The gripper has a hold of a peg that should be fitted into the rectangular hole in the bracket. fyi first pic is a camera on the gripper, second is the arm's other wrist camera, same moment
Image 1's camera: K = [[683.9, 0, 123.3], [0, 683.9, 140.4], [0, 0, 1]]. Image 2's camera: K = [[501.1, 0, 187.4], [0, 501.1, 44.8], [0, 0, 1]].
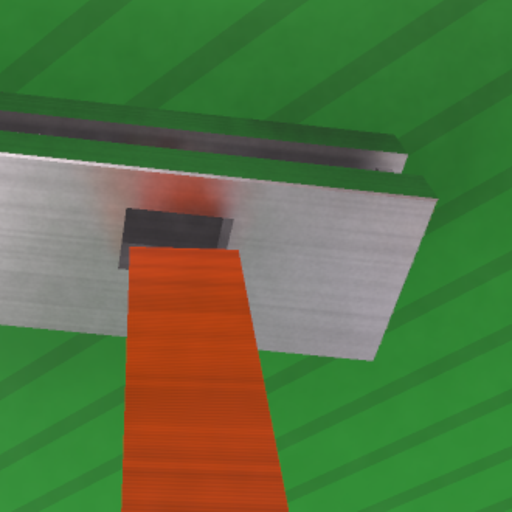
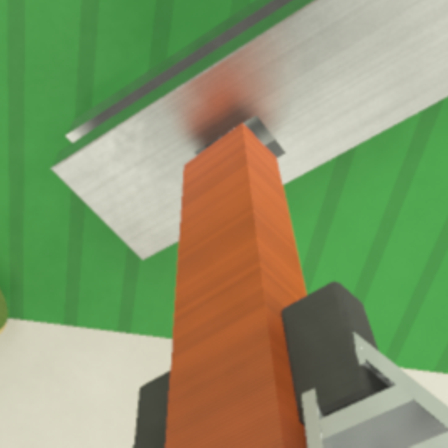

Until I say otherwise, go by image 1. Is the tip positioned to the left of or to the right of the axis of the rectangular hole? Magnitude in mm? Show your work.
Tip at (181, 278), rectangular hole at (174, 244)
Gap along the axis ≈ 5.6 mm
Pushed straight in, it lands at (180, 257)
Its miss has a component of 4.7 px to the right
Scale that way ≈ 5.66 px/mm
Offset = 4.7 / 5.66 = 0.8 mm
Final answer: 0.8 mm right
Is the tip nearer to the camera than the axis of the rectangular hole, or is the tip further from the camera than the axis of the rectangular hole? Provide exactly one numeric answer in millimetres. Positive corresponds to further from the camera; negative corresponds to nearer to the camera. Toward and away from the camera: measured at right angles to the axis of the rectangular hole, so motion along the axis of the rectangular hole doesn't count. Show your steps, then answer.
Image 1: tip at (181, 278), rectangular hole at (174, 244)
Image 2: tip at (230, 161), rectangular hole at (240, 152)
Let g be the gap along the axis, d the offset away from image 1's camera, and s the offset to the right in image 1
s ≈ 0.8 mm
In image 1 it looks 5.8 mm out along the axis: 0.61 g + 0.79 d = 5.8
In image 2 it looks 1.9 mm out along the axis: 0.58 g - 0.61 d + 0.53 s = 1.9
Solving: g = 5.7 mm, d = 3.0 mm
Final answer: 3.0
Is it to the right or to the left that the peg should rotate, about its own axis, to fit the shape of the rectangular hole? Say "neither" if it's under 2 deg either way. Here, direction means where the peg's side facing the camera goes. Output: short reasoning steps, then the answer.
Across its tip, its midline runs from (129, 276) to (234, 279)
Matched to the rectangular hole, that would run from (129, 272) to (234, 283)
So it's rolled about 5° to the left
Final answer: right
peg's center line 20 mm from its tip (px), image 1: (188, 368)
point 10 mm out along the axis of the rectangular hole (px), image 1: (177, 282)
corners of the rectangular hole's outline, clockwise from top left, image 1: (126, 207), (233, 218), (220, 279), (118, 268)
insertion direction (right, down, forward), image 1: [0.02, -0.48, 0.88]
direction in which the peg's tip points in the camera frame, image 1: [0.03, -0.48, 0.88]
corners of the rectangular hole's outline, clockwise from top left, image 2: (193, 152), (256, 115), (286, 153), (224, 187)
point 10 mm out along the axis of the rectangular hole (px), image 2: (242, 178)
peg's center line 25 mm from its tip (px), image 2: (235, 241)
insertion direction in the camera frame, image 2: [0.04, -0.40, 0.92]
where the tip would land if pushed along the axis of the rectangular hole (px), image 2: (229, 147)
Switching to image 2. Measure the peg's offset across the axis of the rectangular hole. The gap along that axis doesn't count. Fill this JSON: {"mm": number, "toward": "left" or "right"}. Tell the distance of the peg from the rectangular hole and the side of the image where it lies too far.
{"mm": 2.6, "toward": "left"}
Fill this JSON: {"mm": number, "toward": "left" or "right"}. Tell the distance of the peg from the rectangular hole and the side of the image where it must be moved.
{"mm": 2.6, "toward": "right"}
